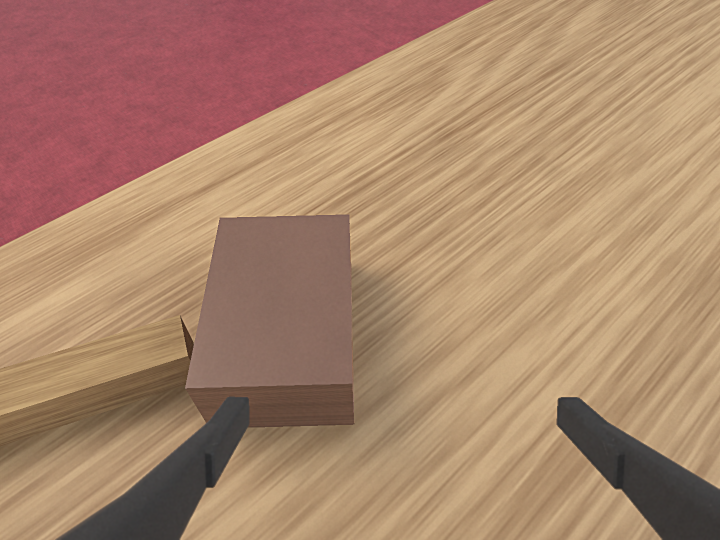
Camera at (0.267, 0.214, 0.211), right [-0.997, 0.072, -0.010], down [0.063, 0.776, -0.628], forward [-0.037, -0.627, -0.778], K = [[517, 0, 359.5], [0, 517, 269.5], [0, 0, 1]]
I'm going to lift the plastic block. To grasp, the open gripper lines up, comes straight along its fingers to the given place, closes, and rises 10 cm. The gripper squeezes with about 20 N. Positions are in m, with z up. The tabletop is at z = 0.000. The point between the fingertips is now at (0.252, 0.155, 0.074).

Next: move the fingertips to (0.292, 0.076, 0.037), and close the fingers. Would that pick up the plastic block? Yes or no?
Yes

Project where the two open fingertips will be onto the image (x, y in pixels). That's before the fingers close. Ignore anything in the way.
(182, 279) and (381, 278)
